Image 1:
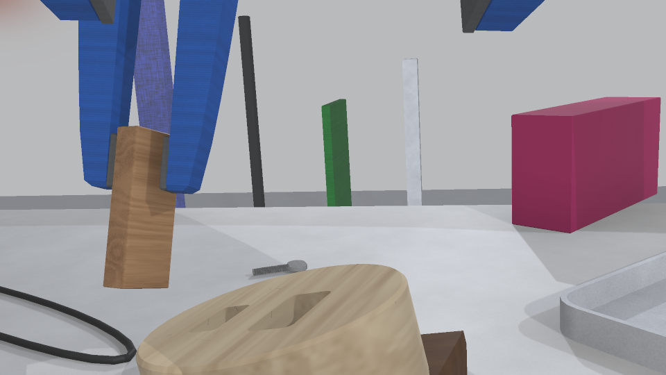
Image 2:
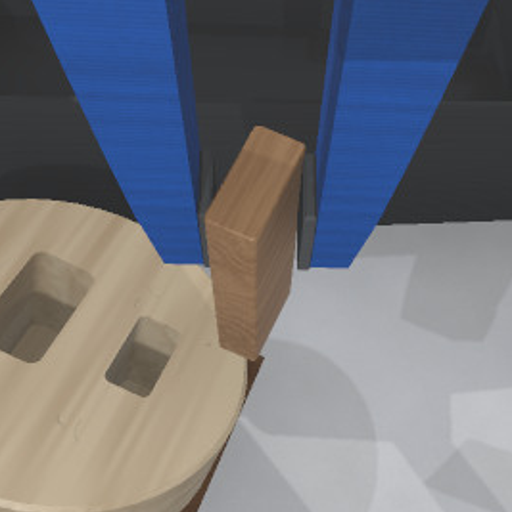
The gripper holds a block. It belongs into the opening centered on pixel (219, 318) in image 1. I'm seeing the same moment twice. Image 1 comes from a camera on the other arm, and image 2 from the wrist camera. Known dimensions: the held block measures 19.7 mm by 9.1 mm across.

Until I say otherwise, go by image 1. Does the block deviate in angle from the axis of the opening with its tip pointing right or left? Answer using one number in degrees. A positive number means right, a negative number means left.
-20
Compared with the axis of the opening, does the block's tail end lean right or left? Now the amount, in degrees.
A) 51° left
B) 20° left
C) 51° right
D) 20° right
D
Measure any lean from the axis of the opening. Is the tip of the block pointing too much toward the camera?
Yes
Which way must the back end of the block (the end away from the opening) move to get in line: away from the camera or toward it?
Toward it
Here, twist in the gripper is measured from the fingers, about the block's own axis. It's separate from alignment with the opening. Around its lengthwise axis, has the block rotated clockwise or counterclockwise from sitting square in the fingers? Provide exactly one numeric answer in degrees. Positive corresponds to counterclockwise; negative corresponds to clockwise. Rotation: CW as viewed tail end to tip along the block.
-24
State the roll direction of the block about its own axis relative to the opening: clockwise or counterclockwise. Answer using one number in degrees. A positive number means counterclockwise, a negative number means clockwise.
-4
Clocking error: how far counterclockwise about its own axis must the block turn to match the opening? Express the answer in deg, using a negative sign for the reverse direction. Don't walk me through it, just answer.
4
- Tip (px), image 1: (136, 287)
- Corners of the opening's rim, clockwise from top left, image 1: (186, 333), (224, 307), (251, 304), (215, 330)
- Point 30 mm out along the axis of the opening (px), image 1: (194, 226)
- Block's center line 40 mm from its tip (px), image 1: (147, 159)
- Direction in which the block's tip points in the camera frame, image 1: [-0.06, 0.99, -0.10]
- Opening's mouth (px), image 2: (144, 355)
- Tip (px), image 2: (255, 317)
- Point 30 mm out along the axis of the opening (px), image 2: (169, 268)
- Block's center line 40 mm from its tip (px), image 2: (255, 213)
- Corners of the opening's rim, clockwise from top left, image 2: (141, 313), (183, 333), (147, 399), (101, 378)
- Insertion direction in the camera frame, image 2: [-0.34, 0.47, 0.81]
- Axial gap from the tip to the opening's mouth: 16.3 mm
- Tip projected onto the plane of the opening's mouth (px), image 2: (235, 358)
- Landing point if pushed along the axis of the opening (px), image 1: (151, 336)
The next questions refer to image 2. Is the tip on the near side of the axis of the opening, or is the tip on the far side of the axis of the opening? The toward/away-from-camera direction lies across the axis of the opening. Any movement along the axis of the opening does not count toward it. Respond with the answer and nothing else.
Far side
